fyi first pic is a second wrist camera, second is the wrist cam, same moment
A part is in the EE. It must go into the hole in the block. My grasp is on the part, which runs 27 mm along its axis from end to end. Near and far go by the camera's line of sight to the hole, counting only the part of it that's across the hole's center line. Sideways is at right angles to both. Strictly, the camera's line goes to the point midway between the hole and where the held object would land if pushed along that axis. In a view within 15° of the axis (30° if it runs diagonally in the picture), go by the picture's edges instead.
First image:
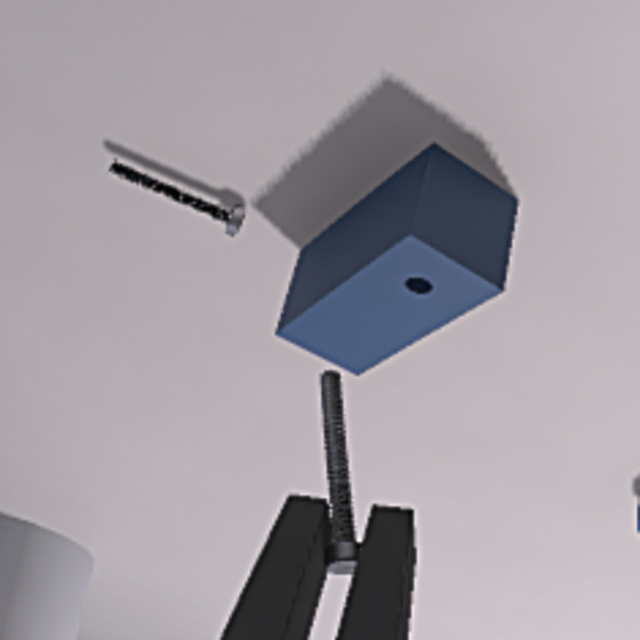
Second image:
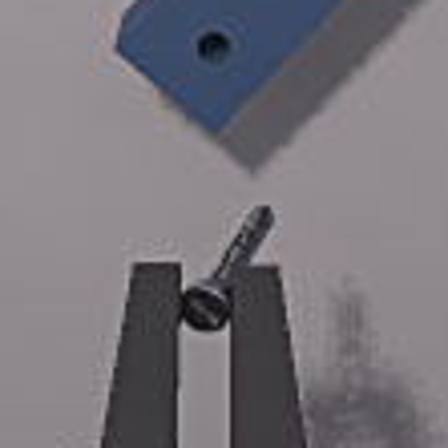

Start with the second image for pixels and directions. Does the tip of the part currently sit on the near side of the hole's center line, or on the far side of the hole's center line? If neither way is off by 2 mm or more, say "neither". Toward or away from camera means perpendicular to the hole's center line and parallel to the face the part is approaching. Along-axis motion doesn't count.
Far side
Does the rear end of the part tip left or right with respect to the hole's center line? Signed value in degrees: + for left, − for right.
16
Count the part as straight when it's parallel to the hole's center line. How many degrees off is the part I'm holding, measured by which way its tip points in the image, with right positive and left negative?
16°
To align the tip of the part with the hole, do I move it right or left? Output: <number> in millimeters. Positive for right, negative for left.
-6
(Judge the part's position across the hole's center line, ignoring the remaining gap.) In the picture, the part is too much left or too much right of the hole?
Too much right
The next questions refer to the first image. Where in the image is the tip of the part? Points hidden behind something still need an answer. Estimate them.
[330, 374]
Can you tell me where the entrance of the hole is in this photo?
[418, 285]
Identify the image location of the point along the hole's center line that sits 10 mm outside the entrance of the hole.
[407, 339]
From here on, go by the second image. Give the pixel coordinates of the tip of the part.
[264, 215]
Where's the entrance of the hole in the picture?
[213, 47]
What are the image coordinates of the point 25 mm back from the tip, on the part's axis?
[207, 304]
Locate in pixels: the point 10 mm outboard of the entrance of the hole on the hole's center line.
[213, 69]
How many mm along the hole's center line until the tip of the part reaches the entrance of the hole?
25 mm
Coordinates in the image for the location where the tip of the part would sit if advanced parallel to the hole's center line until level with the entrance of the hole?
[258, 144]
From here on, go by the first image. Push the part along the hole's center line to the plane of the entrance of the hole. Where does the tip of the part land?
[368, 225]
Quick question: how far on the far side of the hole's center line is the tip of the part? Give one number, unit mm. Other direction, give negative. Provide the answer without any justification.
-12
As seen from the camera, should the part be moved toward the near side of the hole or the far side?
far
